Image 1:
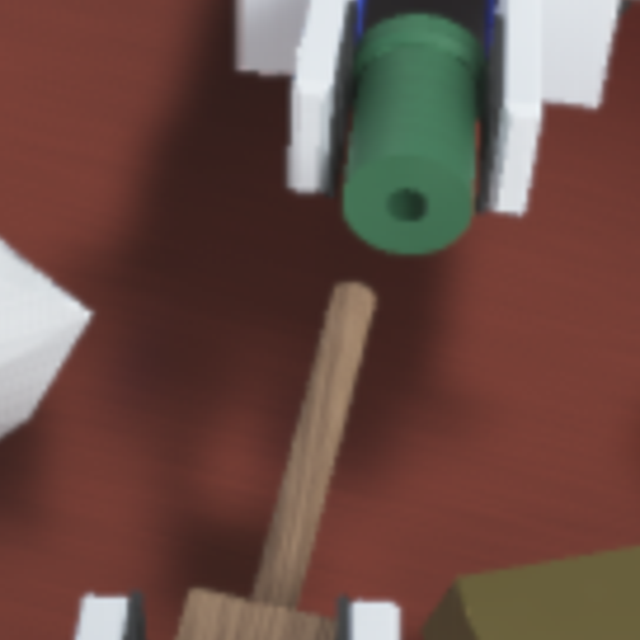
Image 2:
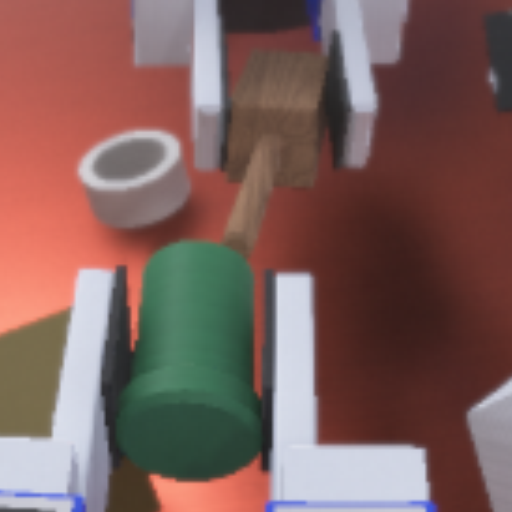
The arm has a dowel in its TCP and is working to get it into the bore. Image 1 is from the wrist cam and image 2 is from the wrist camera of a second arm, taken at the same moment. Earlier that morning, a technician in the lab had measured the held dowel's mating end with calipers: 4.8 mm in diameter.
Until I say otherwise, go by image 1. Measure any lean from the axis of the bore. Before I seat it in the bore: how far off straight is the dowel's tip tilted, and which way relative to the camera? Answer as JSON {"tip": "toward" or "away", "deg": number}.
{"tip": "toward", "deg": 17.7}

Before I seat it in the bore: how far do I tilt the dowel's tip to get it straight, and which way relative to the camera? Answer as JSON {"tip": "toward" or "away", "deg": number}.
{"tip": "away", "deg": 17.7}

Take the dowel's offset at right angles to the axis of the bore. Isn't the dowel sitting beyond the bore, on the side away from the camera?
Yes

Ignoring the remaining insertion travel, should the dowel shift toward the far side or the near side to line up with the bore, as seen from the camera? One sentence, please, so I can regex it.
It should shift toward the near side.

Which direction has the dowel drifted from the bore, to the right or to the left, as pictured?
It has drifted to the left.

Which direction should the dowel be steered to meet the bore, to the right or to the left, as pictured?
It should be steered to the right.

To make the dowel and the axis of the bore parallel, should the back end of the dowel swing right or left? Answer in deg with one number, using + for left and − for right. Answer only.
-7.2

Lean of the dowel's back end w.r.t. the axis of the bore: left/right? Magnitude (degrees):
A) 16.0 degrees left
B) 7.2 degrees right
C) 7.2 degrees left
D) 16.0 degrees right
C
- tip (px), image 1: (356, 289)
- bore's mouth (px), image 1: (407, 205)
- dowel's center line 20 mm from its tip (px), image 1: (314, 447)
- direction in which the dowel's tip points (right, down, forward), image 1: [0.23, -0.88, 0.43]
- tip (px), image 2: (236, 248)
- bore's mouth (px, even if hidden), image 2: (198, 281)
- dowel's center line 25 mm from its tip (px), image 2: (258, 181)
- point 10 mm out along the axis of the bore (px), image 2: (201, 230)
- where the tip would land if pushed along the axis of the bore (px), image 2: (234, 302)
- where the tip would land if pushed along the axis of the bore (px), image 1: (363, 227)

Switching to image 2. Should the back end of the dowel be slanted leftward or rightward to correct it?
It should be slanted leftward.
